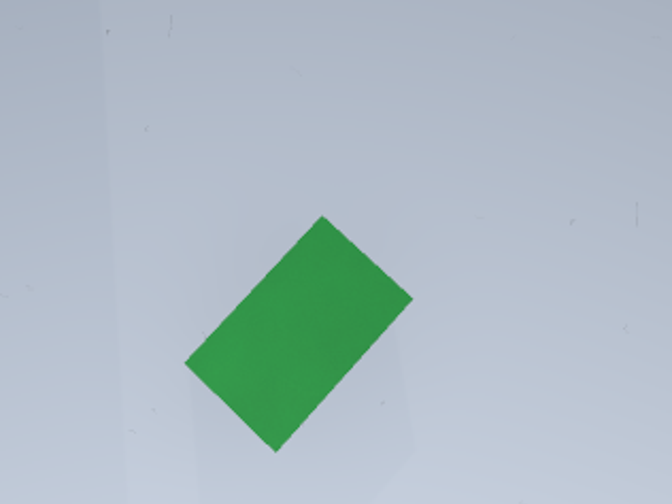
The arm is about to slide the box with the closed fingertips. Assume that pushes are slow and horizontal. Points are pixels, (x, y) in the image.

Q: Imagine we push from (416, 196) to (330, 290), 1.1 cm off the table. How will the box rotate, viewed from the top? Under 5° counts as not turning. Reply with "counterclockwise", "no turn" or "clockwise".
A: no turn
